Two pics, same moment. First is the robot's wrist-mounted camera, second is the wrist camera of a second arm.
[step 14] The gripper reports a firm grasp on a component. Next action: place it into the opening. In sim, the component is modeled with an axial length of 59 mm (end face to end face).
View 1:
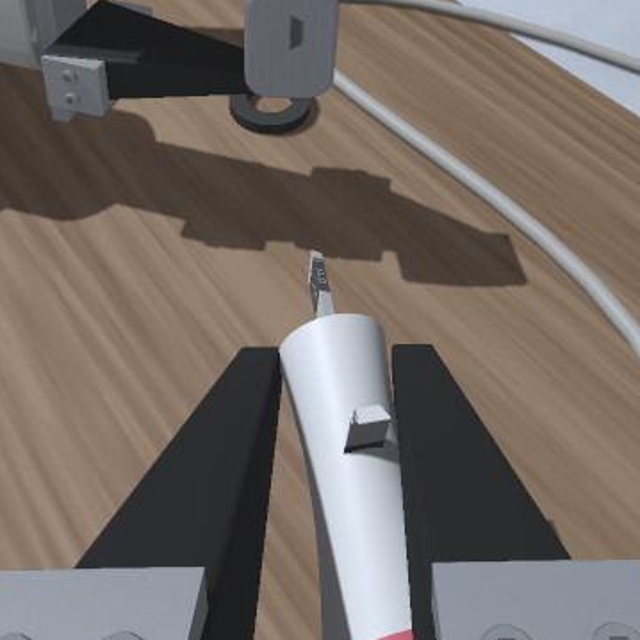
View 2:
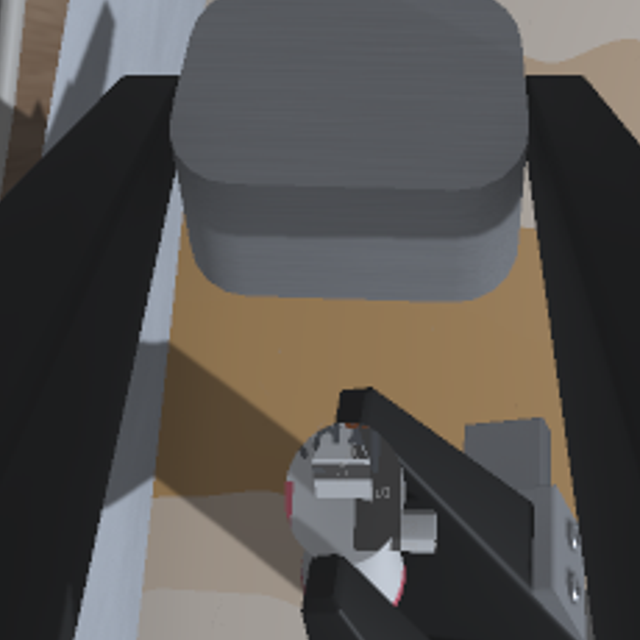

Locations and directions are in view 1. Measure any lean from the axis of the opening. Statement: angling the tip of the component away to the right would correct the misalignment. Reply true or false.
true
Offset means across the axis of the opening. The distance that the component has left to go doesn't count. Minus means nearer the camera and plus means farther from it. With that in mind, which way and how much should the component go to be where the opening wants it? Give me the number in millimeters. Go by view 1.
-8 mm
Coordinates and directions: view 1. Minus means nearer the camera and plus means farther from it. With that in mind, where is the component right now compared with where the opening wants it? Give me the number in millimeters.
+8 mm
